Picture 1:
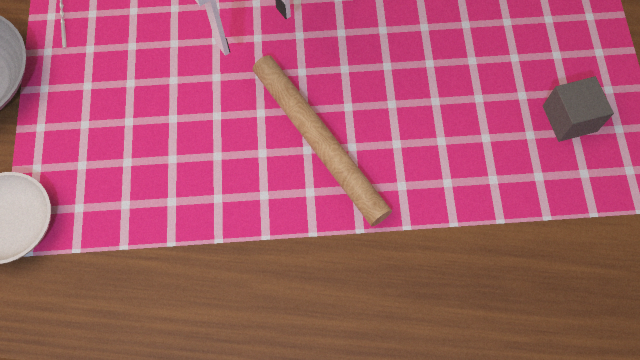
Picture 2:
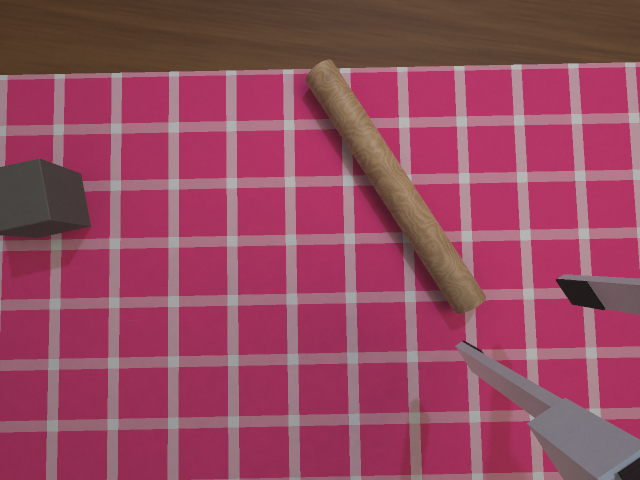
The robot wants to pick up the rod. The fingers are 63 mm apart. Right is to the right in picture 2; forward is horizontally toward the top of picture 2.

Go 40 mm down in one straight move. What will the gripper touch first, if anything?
Nothing
